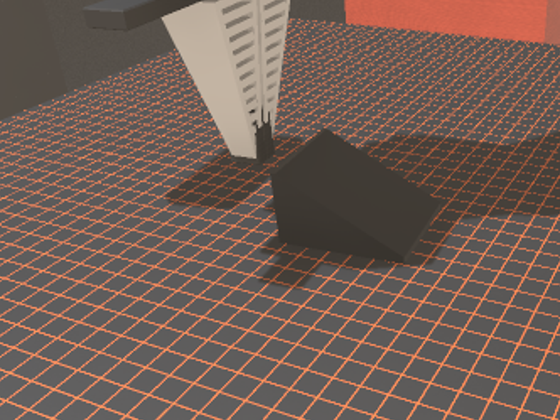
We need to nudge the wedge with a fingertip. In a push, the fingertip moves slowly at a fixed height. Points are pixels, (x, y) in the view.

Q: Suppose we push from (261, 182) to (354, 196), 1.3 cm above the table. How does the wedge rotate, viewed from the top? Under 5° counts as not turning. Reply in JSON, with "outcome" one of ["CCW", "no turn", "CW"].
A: {"outcome": "no turn"}
